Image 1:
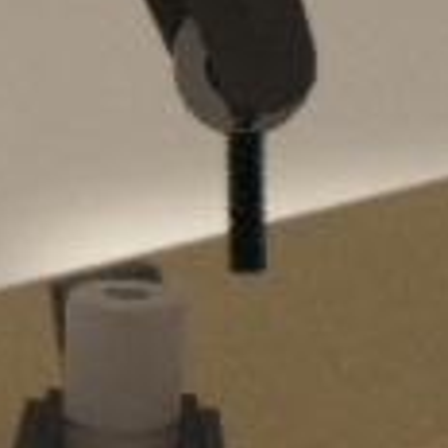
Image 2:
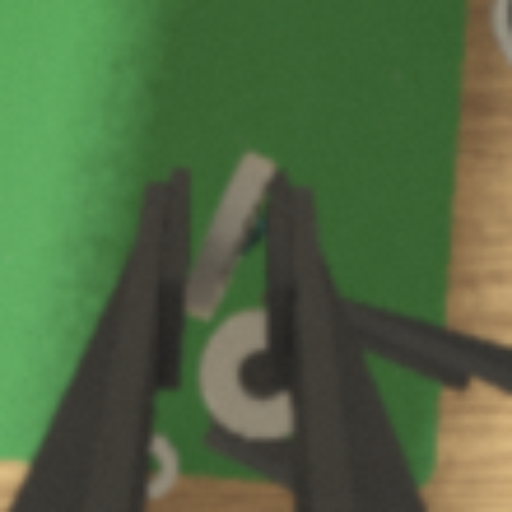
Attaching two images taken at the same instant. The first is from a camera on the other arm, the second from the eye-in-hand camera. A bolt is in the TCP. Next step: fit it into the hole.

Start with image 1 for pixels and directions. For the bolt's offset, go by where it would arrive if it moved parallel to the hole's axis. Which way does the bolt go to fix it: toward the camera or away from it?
Toward the camera, 9.1 mm.

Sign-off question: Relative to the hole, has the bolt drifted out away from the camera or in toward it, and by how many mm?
Out away from the camera, 9.1 mm

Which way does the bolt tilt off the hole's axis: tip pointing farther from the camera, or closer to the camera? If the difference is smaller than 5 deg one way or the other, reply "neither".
neither

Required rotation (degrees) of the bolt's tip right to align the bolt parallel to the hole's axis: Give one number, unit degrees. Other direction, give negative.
-4.8
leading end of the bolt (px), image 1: [247, 270]
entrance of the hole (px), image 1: [127, 293]
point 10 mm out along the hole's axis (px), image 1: [131, 208]
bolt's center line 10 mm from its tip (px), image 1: [245, 188]
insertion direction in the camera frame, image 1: [-0.04, 0.96, 0.27]
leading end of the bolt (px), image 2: [244, 227]
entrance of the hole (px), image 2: [262, 375]
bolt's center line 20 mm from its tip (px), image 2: [231, 234]
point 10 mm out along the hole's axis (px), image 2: [263, 380]
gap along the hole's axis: 1.4 mm
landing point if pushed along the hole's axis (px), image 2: [244, 228]
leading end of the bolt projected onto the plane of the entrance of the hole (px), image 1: [246, 282]
